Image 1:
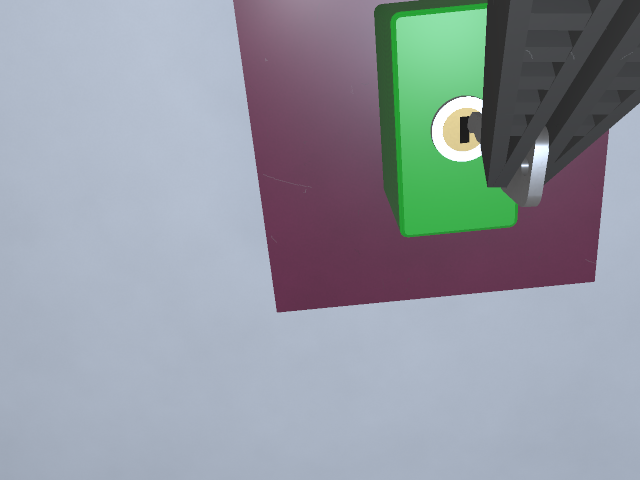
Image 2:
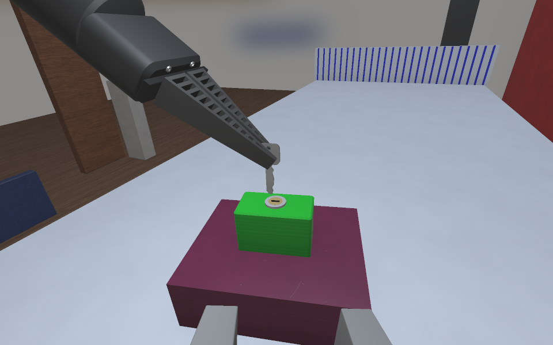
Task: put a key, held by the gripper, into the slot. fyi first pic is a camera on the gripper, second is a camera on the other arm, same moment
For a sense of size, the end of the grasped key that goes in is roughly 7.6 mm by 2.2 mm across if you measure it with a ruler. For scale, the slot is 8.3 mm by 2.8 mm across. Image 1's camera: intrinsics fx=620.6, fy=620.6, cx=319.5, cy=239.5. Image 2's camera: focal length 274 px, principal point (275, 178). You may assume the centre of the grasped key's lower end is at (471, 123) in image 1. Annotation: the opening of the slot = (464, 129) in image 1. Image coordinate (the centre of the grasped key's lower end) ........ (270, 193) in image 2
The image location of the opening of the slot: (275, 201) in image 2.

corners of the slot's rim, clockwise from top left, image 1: (460, 116), (469, 115), (469, 142), (460, 143)
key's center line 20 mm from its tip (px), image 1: (494, 139)
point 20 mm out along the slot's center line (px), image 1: (482, 147)
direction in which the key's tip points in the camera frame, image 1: [-0.08, -0.39, 0.92]
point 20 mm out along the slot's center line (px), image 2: (274, 182)
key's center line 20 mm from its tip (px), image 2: (270, 174)
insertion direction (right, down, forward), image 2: [0.04, 0.88, 0.47]
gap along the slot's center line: 8 mm
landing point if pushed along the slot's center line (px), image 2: (271, 200)
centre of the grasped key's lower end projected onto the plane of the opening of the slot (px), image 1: (464, 117)

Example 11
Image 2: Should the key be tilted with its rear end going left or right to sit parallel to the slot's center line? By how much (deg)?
0°

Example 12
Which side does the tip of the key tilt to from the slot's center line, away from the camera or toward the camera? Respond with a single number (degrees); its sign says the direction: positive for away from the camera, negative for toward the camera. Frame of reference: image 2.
-3

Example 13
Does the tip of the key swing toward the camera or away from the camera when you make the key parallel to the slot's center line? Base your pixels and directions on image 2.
away

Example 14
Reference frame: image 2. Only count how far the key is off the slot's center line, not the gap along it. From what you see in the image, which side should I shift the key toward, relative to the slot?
The right

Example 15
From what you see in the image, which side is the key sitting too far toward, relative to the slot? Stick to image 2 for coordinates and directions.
The left
